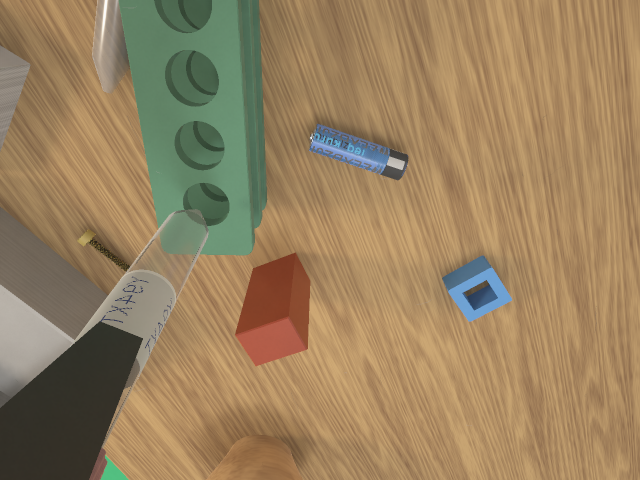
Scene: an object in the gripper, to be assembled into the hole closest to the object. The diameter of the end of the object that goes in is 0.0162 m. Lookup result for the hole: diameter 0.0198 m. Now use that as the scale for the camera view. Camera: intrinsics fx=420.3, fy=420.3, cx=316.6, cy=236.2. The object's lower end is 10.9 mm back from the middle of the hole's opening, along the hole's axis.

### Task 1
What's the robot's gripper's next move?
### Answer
It's lined up and straight, so guide it straight in.
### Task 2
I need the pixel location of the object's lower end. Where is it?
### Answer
(196, 213)
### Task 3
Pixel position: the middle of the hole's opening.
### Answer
(206, 204)
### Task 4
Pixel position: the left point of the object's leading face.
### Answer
(191, 213)
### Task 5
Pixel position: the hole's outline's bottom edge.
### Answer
(209, 225)
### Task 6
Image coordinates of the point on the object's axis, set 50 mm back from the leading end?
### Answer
(153, 284)
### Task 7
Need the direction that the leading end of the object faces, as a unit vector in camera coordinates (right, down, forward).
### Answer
[0.00, -0.46, 0.89]
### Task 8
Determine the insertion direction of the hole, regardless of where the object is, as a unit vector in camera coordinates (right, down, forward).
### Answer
[0.01, -0.46, 0.89]
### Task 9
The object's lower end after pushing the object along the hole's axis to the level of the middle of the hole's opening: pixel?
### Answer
(203, 203)
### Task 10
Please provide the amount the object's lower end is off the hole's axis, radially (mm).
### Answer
1 mm
